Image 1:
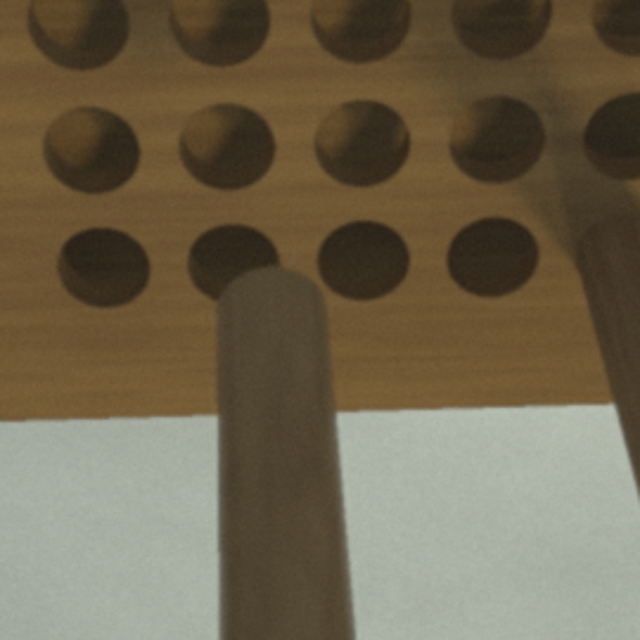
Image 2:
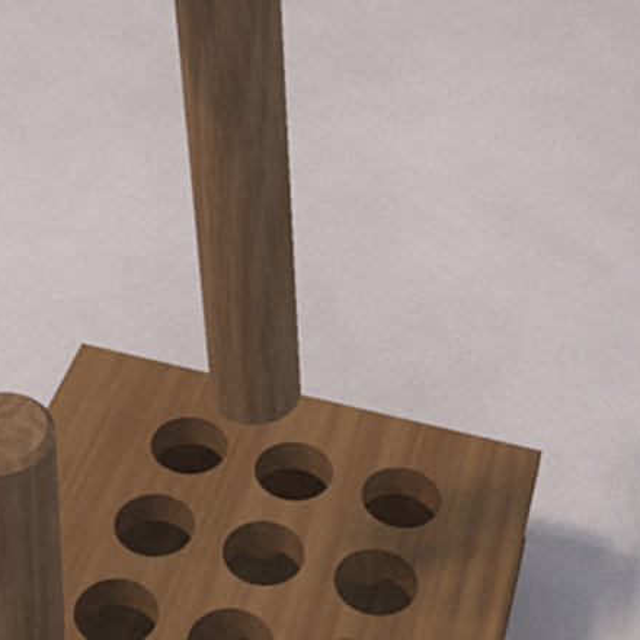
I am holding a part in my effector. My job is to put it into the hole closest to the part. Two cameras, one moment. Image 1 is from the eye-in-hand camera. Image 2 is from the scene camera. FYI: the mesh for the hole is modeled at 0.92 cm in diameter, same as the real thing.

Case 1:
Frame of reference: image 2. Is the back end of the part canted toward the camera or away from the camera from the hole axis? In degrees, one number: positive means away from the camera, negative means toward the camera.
-1
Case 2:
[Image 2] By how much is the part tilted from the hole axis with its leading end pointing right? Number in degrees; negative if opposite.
5
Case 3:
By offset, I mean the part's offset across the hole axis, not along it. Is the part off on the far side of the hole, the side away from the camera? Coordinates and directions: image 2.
No
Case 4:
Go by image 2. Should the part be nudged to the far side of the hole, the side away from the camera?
Yes
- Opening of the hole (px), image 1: (227, 147)
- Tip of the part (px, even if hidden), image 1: (271, 307)
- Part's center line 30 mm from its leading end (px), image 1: (283, 563)
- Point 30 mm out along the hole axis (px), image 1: (218, 315)
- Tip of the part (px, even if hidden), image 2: (256, 396)
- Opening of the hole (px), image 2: (263, 552)
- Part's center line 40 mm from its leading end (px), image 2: (232, 67)
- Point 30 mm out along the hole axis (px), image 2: (274, 355)
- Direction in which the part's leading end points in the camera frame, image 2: [0.07, 0.80, 0.59]
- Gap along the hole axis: 28 mm
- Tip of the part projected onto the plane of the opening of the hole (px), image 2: (247, 580)
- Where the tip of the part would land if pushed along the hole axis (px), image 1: (272, 152)
